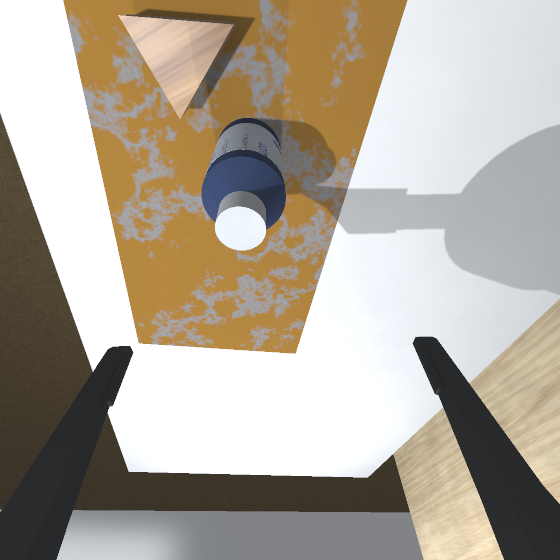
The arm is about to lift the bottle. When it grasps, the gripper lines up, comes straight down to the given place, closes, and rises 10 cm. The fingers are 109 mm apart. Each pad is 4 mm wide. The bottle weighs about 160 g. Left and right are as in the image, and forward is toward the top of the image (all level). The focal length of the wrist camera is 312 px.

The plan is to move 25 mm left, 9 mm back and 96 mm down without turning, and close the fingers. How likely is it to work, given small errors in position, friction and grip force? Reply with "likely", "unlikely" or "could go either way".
unlikely

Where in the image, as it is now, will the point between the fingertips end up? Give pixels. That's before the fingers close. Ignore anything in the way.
[231, 231]
